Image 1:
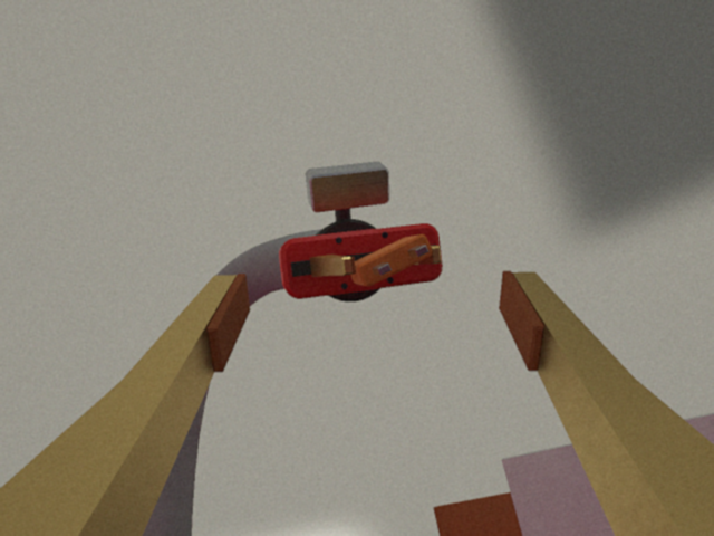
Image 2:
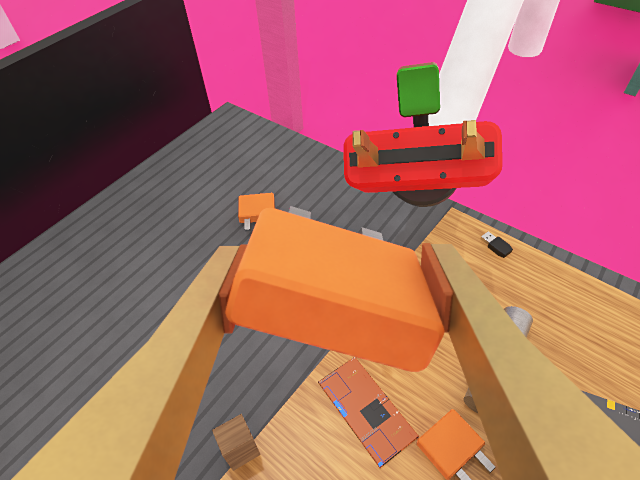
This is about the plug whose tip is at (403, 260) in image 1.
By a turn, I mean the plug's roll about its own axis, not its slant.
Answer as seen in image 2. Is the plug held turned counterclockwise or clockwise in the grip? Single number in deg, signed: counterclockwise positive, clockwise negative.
-19
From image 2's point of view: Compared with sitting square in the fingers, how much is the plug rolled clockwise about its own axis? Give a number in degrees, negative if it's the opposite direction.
19
